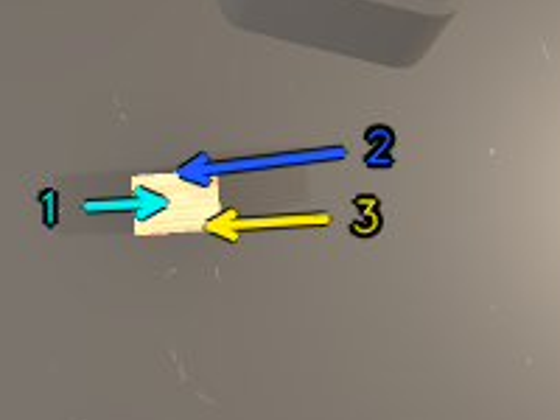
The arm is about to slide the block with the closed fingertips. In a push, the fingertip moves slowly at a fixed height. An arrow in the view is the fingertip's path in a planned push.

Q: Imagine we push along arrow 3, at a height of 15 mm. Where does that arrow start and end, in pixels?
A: From [325, 218] to [210, 226]

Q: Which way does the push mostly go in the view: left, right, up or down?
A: left

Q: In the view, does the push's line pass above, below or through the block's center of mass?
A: Below it

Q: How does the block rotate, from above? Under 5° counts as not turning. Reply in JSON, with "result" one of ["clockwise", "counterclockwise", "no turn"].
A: {"result": "clockwise"}
